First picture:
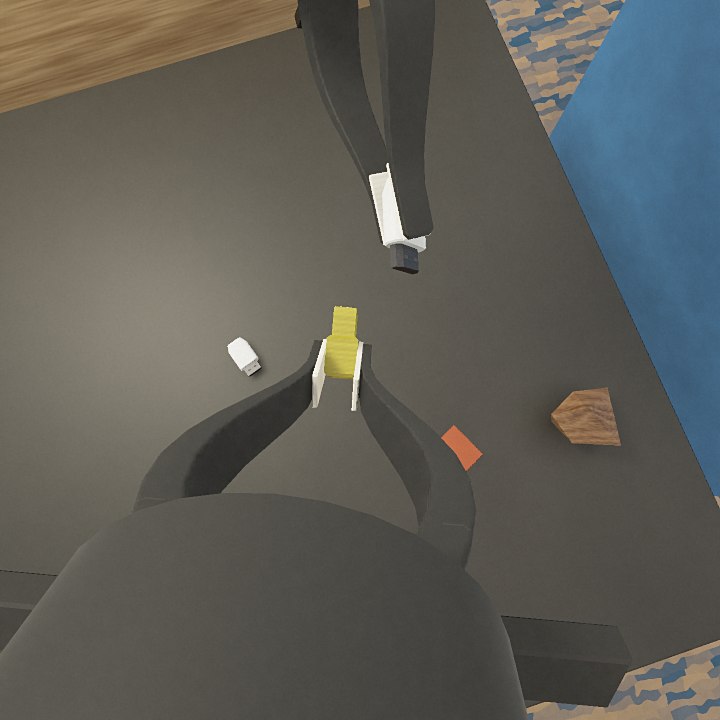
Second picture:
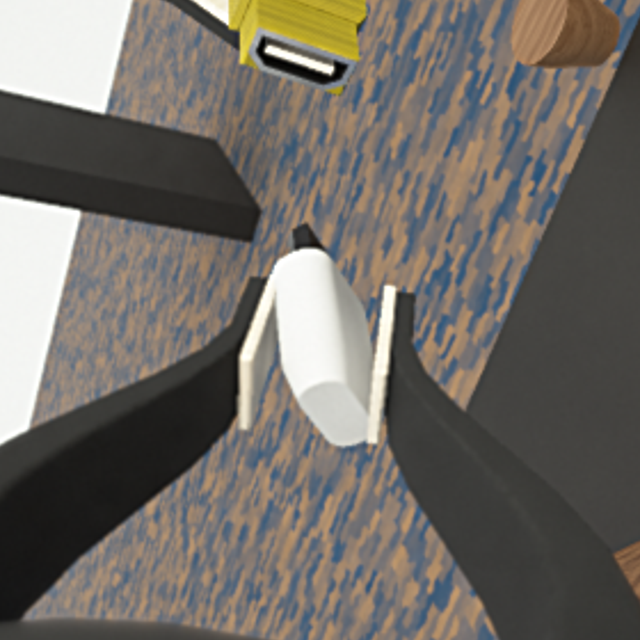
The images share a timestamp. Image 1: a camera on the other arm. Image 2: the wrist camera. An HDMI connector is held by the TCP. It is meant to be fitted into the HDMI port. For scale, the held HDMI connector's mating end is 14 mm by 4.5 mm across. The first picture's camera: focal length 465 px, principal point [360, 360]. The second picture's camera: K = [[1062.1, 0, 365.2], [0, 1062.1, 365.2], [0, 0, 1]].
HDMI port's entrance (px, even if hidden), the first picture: [346, 311]
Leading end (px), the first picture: [406, 270]
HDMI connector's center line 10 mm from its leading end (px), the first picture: [405, 245]
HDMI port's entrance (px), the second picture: [300, 62]
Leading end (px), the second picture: [314, 256]
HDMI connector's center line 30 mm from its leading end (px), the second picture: [333, 388]
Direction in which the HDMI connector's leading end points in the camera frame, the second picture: [-0.13, -0.70, 0.70]
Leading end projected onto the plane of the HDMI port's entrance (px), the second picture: [309, 176]
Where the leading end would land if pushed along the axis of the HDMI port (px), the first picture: [402, 320]

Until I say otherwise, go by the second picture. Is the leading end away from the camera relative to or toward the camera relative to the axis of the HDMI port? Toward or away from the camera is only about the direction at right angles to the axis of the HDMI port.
Away

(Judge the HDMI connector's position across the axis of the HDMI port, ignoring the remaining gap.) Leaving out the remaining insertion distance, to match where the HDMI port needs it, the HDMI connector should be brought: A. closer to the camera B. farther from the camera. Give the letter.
A

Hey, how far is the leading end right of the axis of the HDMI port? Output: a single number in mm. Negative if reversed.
0.5

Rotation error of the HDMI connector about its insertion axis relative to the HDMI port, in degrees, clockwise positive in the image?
+41

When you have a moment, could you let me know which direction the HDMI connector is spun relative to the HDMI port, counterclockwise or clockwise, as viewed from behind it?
Clockwise

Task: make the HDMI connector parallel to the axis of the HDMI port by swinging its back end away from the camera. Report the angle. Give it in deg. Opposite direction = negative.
6

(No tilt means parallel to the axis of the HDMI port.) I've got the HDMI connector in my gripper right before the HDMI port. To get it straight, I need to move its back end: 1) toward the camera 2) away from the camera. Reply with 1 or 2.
2

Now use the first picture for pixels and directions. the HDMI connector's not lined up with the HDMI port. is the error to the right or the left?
to the right

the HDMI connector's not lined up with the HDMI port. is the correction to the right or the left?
to the left
